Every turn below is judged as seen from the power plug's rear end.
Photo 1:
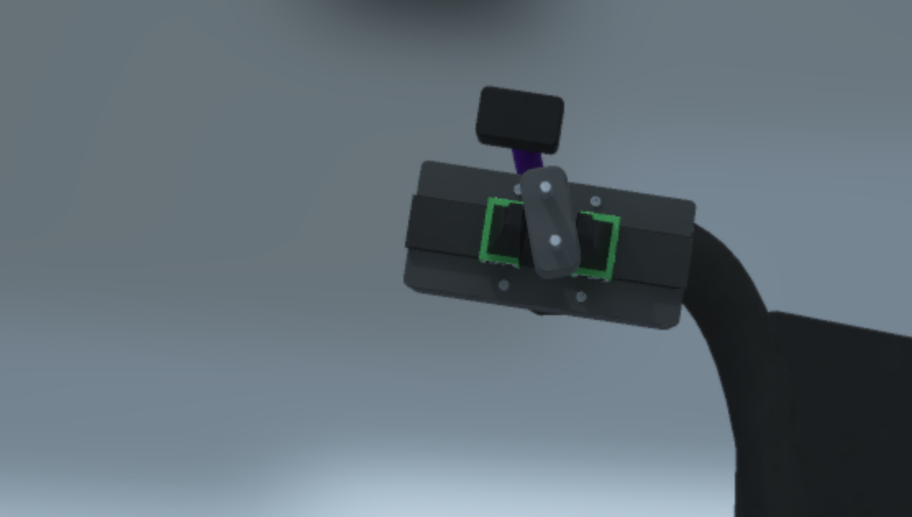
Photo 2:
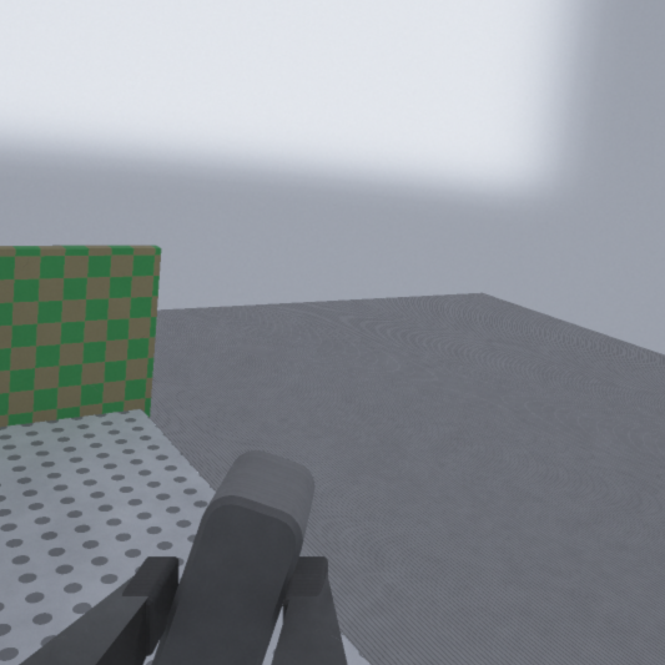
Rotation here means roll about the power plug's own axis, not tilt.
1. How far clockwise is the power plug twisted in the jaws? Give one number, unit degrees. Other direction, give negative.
19
